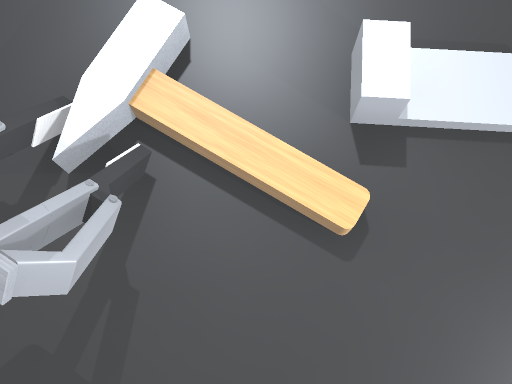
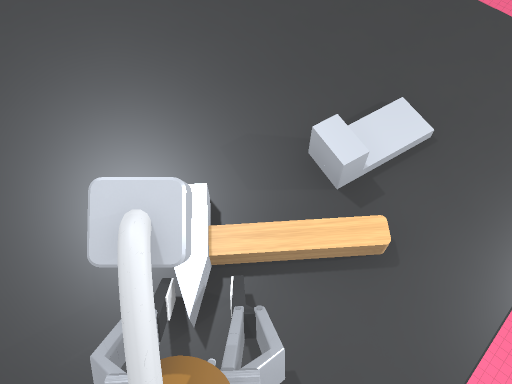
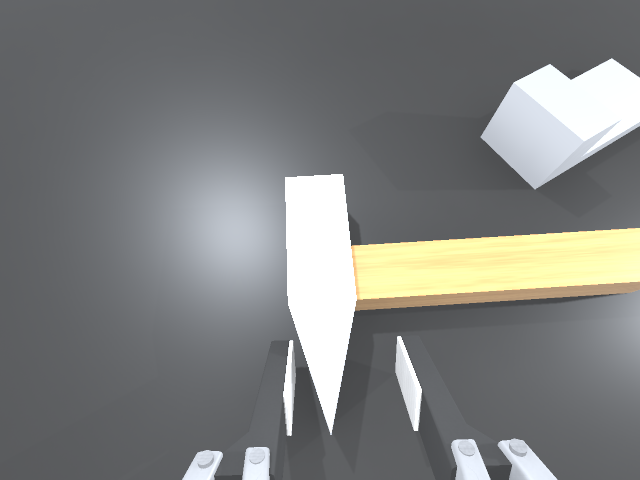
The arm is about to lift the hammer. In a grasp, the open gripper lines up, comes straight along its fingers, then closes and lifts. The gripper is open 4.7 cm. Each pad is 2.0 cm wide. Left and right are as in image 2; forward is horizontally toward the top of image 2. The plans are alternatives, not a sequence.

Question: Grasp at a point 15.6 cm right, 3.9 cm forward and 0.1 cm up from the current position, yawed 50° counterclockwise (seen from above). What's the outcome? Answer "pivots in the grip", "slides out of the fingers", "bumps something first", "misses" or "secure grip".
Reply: slides out of the fingers

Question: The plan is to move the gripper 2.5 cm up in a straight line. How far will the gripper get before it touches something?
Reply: All the way
